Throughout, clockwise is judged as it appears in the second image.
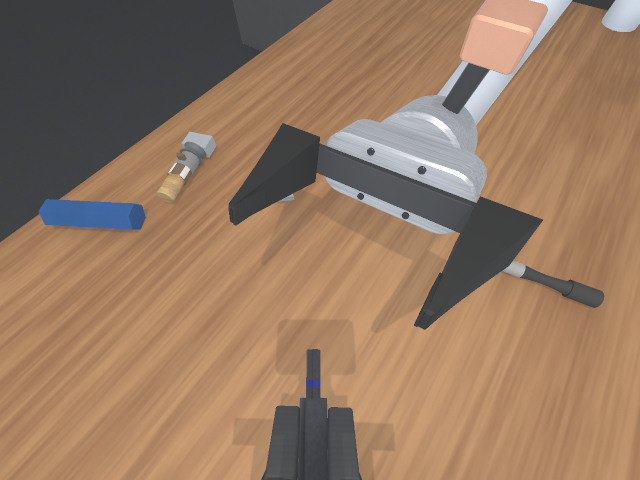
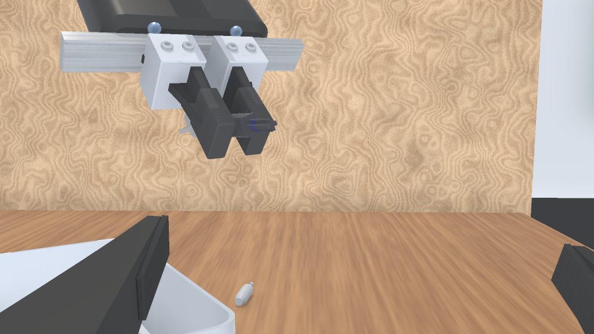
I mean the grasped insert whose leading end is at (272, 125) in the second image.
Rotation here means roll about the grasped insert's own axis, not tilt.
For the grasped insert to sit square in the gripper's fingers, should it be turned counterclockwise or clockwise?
clockwise

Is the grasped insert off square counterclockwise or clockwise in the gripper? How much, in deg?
19° counterclockwise
